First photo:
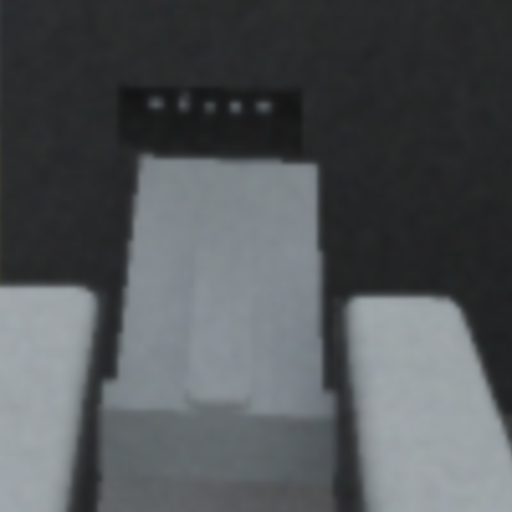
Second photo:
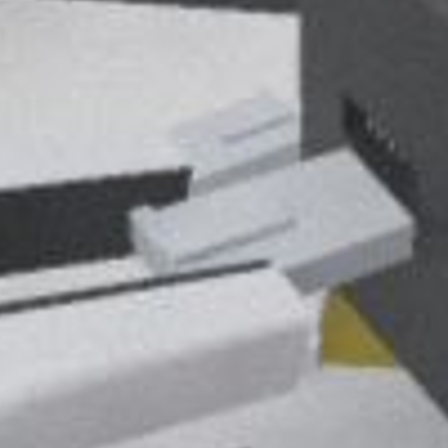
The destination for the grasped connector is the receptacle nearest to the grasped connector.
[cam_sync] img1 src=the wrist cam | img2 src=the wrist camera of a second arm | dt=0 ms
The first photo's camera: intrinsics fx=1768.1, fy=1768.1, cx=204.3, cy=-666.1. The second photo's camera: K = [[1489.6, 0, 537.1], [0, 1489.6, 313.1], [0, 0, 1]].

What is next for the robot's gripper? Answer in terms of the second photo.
Shift the grasped connector 4.8 mm up in the image and 2.5 mm towards the camera. Then guide it straight in.
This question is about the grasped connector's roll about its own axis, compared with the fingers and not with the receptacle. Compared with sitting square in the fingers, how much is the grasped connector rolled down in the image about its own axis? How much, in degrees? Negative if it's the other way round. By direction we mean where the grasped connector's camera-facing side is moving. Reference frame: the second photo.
0
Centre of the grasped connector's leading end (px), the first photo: [228, 183]
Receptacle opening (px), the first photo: [209, 118]
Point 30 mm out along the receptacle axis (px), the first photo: [198, 463]
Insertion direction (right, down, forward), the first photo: [0.02, -0.23, 0.97]
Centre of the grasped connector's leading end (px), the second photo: [381, 200]
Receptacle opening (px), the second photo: [378, 150]
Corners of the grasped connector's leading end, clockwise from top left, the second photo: [349, 147], [416, 220], [414, 255], [348, 181]
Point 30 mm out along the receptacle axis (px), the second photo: [89, 251]
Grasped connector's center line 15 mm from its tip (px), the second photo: [245, 248]
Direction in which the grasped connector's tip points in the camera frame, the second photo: [0.81, -0.34, 0.47]
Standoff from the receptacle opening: 0.4 mm
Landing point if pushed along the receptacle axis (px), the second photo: [385, 199]
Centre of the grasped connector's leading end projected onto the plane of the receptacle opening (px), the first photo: [228, 179]
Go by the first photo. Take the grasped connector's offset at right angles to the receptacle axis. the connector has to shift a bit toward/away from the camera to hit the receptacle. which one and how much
toward, 5.2 mm
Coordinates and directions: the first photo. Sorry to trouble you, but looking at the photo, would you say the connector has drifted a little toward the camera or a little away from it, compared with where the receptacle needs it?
away
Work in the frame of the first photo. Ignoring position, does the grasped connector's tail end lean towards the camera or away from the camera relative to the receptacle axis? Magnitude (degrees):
0°
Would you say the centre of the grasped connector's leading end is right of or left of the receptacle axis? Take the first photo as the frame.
Right
